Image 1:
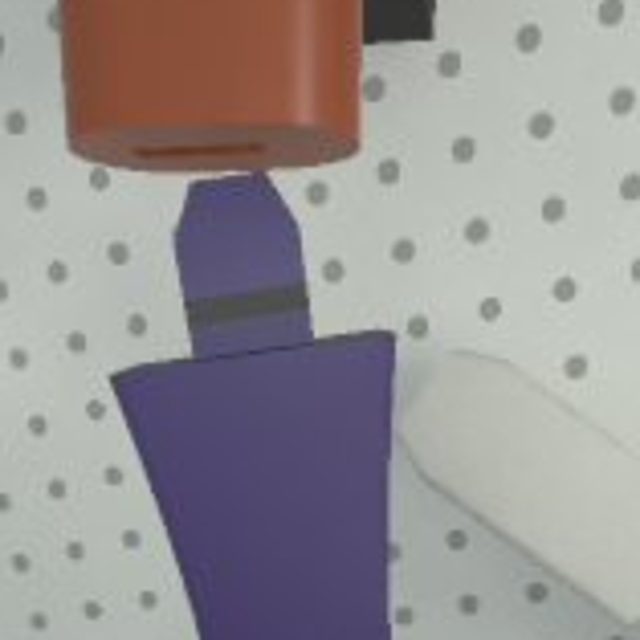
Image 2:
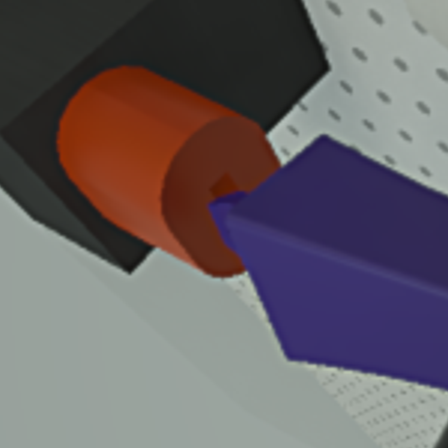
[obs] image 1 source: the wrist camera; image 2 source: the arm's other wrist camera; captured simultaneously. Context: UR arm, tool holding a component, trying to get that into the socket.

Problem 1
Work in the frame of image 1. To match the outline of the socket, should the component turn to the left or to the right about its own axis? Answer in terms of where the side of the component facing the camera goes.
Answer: left

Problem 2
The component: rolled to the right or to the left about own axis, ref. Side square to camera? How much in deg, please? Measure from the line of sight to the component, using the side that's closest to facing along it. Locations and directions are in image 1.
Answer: left, 2.1 degrees

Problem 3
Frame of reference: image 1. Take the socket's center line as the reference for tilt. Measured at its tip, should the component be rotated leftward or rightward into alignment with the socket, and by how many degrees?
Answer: Rightward, 8.2°

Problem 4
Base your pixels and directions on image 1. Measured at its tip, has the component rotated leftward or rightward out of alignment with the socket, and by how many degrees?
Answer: Leftward, 8.2°

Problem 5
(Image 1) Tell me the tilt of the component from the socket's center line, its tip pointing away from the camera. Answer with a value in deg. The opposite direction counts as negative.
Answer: -3.4

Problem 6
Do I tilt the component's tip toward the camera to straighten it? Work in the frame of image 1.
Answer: No.

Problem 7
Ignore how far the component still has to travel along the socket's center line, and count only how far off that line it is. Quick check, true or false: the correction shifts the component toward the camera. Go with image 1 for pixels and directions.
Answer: False

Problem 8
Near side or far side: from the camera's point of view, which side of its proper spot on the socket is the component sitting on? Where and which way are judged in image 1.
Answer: Near side
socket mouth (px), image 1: [200, 150]
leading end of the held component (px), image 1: [227, 176]
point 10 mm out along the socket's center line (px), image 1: [204, 277]
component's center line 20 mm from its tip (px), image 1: [265, 425]
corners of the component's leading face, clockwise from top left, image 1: [189, 181], [264, 169], [265, 172], [191, 183]
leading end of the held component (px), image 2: [220, 221]
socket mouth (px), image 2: [235, 207]
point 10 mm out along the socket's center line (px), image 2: [295, 237]
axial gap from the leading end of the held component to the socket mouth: 2.8 mm
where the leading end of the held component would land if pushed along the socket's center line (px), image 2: [203, 212]
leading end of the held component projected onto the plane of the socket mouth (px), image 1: [226, 137]
